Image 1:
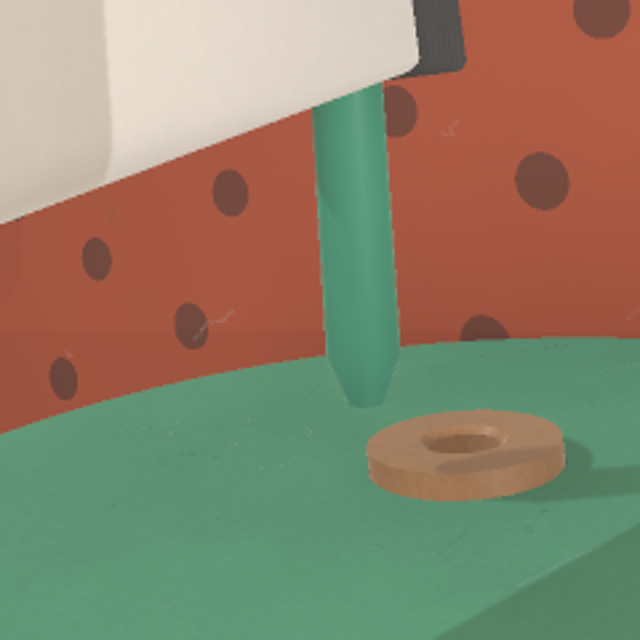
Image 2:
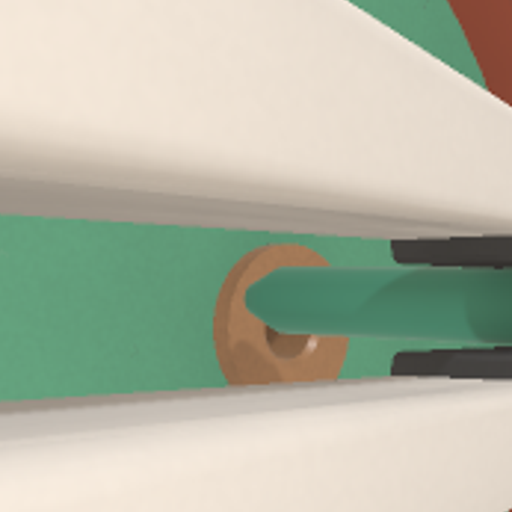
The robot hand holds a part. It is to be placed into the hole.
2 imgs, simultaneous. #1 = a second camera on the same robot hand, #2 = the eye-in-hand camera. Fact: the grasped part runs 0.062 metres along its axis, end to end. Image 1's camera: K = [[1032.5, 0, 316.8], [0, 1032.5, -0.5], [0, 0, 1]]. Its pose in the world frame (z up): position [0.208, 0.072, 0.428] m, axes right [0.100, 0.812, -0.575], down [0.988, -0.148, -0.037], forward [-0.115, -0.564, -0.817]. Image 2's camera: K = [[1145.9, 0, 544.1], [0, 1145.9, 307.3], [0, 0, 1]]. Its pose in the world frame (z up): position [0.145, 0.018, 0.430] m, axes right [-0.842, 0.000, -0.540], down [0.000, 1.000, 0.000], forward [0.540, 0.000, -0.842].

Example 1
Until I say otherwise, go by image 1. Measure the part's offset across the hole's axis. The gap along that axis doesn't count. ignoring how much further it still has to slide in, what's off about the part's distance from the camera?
it's too close
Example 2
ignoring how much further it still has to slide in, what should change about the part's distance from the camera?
make it farther
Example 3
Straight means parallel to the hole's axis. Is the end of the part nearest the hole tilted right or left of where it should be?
left
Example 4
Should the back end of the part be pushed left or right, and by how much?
Left, 2°
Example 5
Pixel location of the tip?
(366, 402)
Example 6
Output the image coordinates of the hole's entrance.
(463, 438)
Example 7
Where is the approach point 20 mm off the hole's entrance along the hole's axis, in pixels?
(440, 232)
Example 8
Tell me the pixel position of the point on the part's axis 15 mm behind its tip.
(355, 235)
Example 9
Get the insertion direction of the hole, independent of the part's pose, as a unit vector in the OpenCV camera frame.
[0.10, 0.99, -0.12]
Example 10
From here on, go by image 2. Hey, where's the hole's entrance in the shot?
(292, 327)
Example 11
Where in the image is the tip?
(256, 298)
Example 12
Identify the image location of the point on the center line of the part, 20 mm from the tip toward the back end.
(411, 303)
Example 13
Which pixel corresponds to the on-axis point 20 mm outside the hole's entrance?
(430, 329)
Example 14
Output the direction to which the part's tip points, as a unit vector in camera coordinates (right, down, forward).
[-0.86, -0.02, 0.51]
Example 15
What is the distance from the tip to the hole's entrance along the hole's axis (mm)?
6.3
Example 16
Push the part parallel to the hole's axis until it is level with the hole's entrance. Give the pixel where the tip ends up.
(214, 299)
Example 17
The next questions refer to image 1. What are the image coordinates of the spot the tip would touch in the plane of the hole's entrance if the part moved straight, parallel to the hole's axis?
(373, 474)
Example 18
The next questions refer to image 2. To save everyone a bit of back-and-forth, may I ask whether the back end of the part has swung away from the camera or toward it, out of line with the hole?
Away
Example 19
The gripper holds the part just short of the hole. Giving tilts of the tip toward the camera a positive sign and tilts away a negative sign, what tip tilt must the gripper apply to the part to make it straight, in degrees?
-2°
